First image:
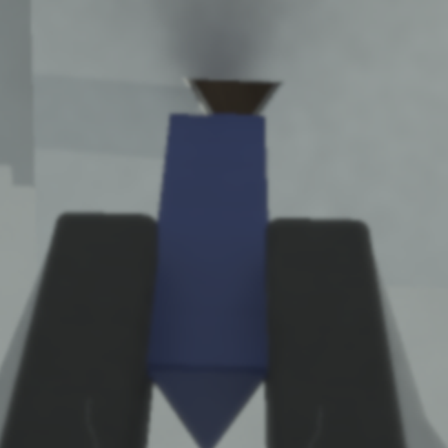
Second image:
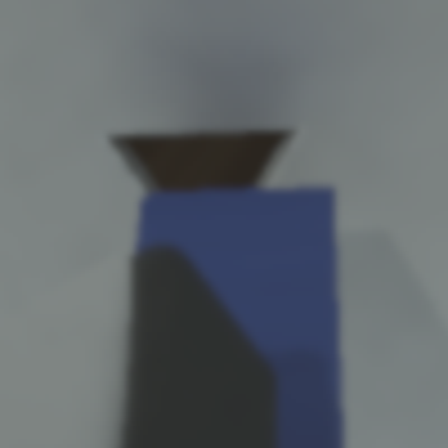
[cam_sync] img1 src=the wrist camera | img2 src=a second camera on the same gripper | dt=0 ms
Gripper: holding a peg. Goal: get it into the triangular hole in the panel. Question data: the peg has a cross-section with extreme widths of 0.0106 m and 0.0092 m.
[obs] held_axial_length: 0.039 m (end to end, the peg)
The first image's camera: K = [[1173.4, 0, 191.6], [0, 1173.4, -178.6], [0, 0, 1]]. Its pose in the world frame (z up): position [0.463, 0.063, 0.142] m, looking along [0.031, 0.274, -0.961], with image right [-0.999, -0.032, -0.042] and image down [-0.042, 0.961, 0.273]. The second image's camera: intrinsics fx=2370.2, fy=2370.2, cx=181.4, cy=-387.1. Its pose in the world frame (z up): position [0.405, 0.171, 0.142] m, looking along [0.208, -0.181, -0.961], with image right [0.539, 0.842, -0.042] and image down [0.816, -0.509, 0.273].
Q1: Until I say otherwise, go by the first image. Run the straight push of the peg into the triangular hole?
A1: No. Shift the peg 2 mm right and 1 mm toward the camera. Then guide it straight in.
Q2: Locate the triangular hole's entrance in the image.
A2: (233, 106)
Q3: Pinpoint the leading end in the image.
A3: (217, 137)
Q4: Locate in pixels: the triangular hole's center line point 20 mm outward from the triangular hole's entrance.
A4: (231, 208)
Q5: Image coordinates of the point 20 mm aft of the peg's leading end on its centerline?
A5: (212, 248)
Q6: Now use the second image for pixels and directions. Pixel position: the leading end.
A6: (241, 235)
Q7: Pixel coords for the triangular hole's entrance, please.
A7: (205, 184)
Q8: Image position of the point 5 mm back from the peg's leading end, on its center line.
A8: (239, 285)
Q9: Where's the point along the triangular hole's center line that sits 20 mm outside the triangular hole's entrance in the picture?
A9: (191, 391)
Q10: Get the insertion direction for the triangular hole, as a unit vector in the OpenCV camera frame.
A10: [0.04, -0.27, 0.96]
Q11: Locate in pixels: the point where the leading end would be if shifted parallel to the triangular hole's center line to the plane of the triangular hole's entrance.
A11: (242, 195)
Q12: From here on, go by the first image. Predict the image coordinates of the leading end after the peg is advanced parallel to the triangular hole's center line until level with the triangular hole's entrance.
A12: (218, 116)
